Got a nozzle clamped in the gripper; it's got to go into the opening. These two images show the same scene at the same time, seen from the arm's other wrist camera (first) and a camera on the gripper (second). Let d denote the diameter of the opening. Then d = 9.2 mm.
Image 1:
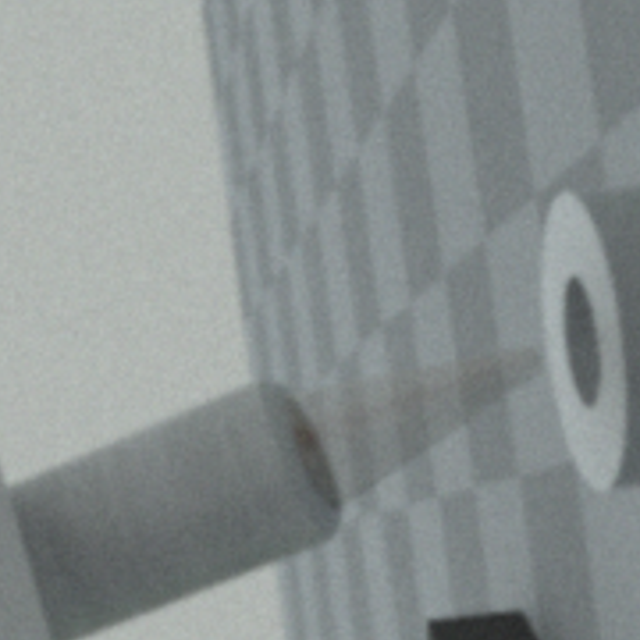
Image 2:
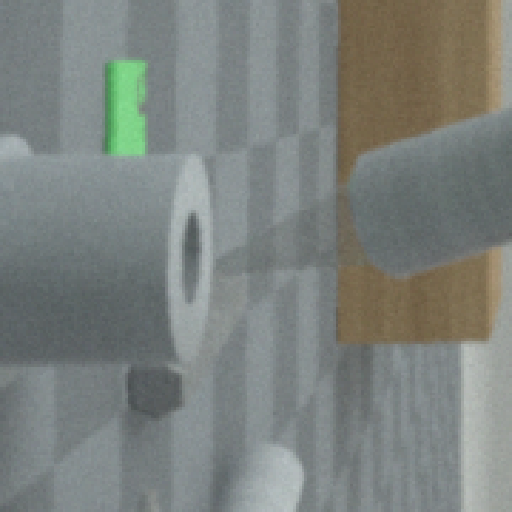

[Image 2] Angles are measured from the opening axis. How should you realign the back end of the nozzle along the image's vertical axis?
Tilt it down

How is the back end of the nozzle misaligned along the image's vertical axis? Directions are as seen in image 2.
Tilted up

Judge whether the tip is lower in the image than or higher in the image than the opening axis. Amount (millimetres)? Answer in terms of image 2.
Lower, 0.8 mm

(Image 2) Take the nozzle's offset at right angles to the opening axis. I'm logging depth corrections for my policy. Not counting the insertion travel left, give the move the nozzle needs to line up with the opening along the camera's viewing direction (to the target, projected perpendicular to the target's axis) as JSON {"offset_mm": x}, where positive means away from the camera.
{"offset_mm": 0.7}

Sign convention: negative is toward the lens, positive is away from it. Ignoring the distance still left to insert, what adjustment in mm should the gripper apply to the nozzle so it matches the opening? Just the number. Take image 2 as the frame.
0.7

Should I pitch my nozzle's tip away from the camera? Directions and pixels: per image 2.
No.
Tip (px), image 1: [541, 357]
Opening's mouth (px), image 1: [581, 341]
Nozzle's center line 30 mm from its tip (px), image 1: [144, 521]
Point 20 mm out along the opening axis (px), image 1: [287, 376]
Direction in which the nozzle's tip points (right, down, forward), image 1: [0.86, -0.39, -0.32]
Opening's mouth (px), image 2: [191, 258]
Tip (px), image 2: [220, 266]
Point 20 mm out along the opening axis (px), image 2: [394, 256]
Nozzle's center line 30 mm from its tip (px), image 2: [498, 179]
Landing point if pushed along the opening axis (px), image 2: [189, 266]
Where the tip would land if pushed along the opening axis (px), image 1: [585, 352]
